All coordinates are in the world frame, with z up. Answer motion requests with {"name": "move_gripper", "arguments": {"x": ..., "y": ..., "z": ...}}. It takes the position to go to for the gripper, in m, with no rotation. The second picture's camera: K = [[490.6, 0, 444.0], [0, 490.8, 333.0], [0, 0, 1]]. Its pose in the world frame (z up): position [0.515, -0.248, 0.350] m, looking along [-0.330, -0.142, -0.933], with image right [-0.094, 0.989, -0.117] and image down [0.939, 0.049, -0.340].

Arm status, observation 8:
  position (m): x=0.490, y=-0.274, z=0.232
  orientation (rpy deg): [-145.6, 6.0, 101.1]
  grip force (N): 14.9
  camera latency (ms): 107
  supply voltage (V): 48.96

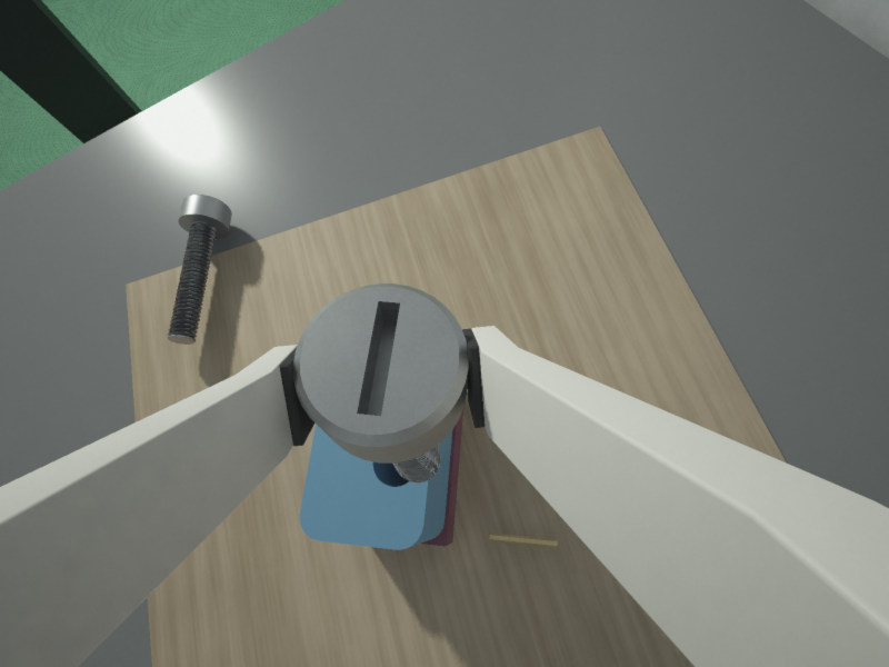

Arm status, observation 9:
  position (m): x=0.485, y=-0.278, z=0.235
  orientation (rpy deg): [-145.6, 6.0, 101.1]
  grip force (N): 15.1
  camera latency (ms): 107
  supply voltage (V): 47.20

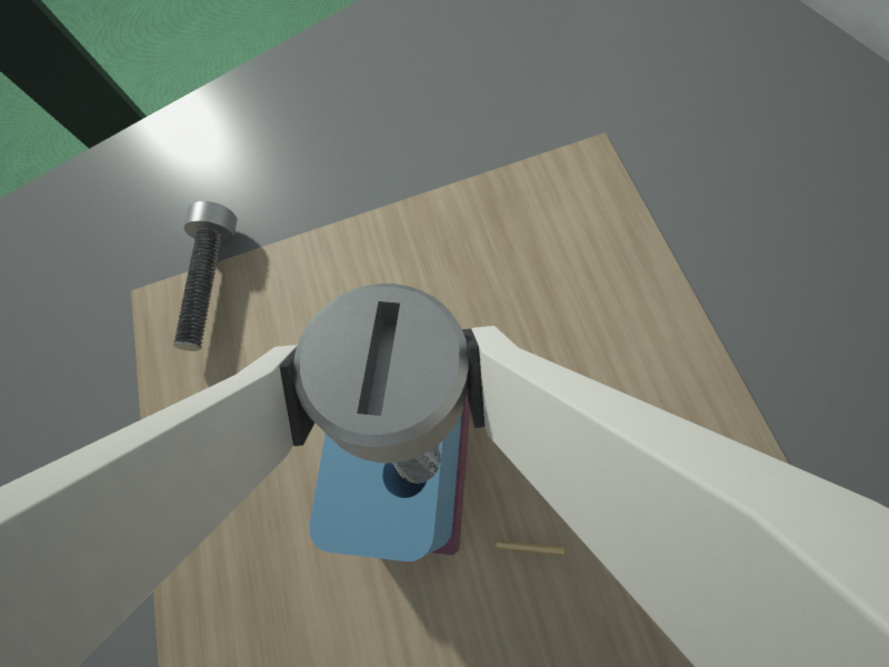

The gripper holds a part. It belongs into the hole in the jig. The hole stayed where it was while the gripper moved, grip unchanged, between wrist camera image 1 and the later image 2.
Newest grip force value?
15.1 N
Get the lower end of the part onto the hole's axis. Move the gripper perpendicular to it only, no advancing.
{"name": "move_gripper", "arguments": {"x": 0.490, "y": -0.286, "z": 0.235}}
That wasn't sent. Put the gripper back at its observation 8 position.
{"name": "move_gripper", "arguments": {"x": 0.490, "y": -0.274, "z": 0.232}}
